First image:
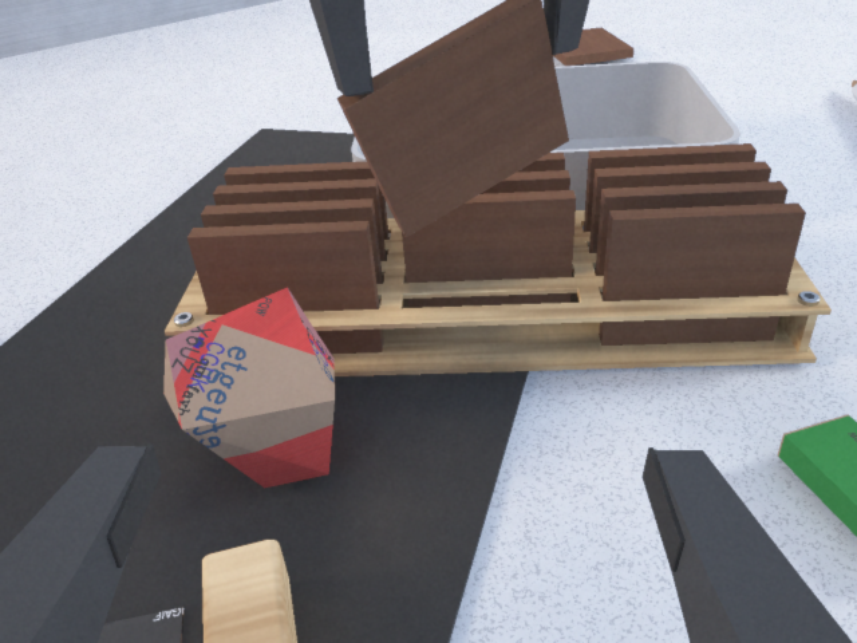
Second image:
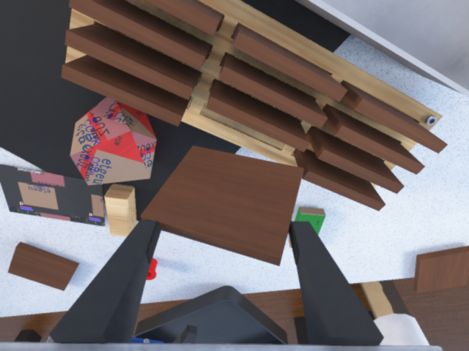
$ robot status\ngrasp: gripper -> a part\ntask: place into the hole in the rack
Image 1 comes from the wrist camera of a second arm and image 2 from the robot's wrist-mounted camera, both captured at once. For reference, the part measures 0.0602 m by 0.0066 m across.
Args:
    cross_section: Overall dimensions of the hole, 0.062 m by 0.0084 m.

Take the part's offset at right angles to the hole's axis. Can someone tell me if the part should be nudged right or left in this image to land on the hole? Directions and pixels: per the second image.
It should be nudged right.
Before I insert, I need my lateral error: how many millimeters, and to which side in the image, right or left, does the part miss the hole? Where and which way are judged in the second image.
1 mm, left
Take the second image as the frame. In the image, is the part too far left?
Yes
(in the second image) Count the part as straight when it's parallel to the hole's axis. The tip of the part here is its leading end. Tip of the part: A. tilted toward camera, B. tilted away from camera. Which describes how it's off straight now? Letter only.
A
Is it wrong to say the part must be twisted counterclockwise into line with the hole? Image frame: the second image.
Yes
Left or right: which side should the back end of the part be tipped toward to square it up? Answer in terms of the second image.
Right
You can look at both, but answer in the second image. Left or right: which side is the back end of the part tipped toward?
Left
